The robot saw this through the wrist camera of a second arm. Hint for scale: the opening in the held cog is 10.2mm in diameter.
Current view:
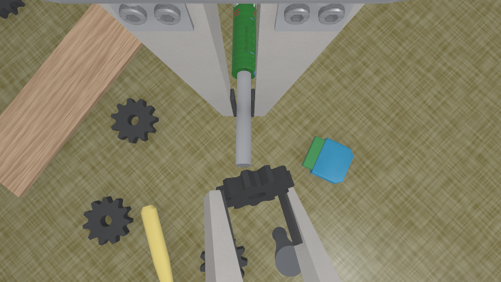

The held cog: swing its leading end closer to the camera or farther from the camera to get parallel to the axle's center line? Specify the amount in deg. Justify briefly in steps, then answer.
If it were straight, the held cog would be seen about 79° from end-on
It's seen about 72° from end-on
Its rear end leans 79 - 72 = 7° closer to the camera, so its leading end points farther from the camera
Answer: Closer, 7 degrees

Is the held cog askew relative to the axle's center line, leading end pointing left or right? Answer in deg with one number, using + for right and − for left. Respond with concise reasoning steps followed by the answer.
Leading end at [253, 181]
10 mm back along its center line: [257, 198]
If it were straight, that would be at [253, 199]
The difference has a component of 4.6 px right
At about 1.84 px/mm, that's 4.6 / 1.84 = 2.5 mm
Its rear end leans asin(2.5 / 10) = 14° that way, so its leading end points left
Answer: -14
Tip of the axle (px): [243, 165]
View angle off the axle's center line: 76 degrees
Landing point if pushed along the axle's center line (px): [253, 162]
